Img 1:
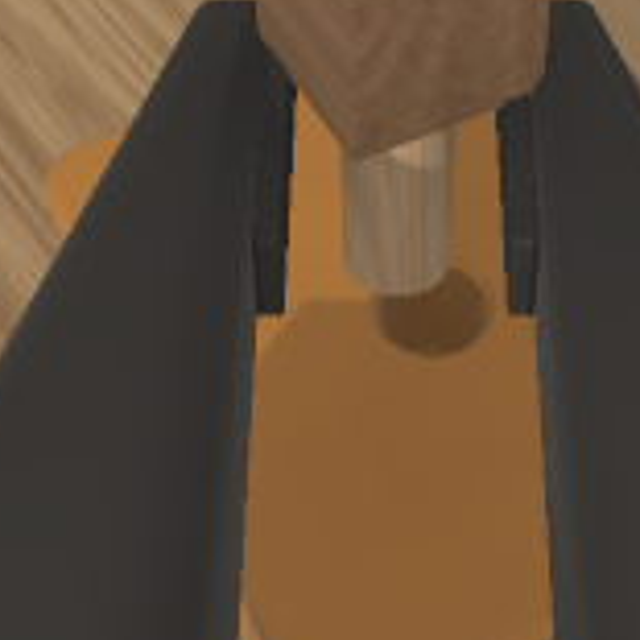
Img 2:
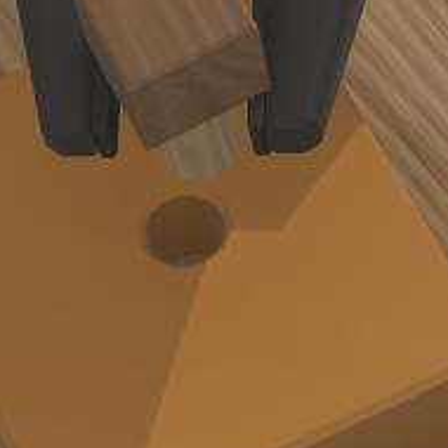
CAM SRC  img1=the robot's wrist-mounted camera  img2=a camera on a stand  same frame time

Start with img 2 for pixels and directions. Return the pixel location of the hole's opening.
(184, 227)
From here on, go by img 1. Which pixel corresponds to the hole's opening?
(432, 304)
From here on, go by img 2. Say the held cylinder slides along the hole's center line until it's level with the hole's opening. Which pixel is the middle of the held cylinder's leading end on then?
(210, 201)
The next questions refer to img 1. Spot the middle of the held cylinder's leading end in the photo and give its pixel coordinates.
(397, 254)
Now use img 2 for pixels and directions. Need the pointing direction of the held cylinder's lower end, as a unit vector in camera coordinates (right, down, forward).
[0.04, 0.50, 0.87]
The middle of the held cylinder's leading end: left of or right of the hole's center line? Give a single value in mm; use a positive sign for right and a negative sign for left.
+3
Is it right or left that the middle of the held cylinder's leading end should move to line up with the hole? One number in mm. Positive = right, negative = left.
-3
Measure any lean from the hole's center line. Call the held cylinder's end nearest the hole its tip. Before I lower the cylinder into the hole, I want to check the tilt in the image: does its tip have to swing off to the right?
No
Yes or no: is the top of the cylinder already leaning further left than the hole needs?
yes
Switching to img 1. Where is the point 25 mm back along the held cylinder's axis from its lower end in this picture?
(398, 15)
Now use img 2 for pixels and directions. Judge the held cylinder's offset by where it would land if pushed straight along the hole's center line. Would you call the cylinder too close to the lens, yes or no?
No
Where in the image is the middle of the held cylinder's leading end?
(200, 146)
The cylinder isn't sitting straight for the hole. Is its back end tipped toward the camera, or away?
Toward
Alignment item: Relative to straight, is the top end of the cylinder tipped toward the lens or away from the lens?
The top end is tipped 6° toward the lens.
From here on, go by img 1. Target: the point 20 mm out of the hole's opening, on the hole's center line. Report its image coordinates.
(432, 159)
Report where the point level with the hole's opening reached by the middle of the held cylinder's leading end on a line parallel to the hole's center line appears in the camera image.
(400, 338)
